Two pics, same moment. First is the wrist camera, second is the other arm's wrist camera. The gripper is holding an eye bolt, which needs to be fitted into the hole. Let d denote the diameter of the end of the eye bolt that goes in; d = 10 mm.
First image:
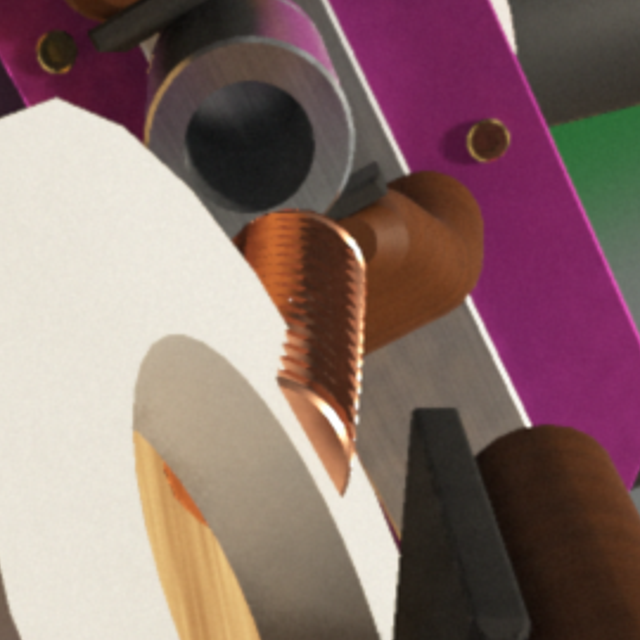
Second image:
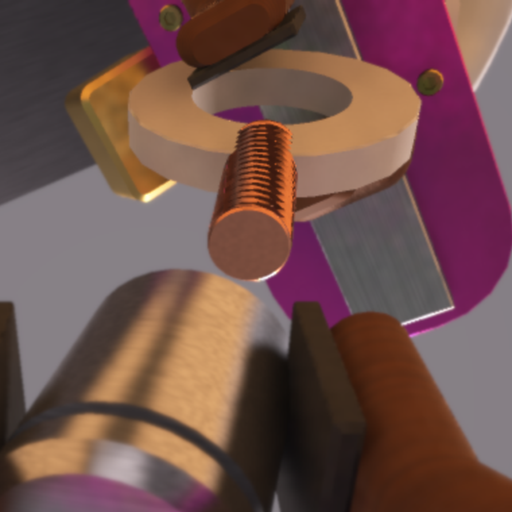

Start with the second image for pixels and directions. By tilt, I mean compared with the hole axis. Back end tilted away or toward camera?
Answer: toward

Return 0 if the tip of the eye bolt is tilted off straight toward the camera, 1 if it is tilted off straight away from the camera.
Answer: 1

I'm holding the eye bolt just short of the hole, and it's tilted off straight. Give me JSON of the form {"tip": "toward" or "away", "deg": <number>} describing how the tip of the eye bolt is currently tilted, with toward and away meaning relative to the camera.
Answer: {"tip": "away", "deg": 6}

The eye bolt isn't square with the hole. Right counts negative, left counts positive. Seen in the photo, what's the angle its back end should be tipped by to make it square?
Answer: -6°

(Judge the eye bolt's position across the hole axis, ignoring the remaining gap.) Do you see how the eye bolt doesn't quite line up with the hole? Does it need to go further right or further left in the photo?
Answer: It needs to go further left.

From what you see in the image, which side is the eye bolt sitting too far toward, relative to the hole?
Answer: The right

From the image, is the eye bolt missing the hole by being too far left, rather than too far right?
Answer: No

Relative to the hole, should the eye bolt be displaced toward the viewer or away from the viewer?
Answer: Toward the viewer

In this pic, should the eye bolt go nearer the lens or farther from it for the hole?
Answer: Nearer

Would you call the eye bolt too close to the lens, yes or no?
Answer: No
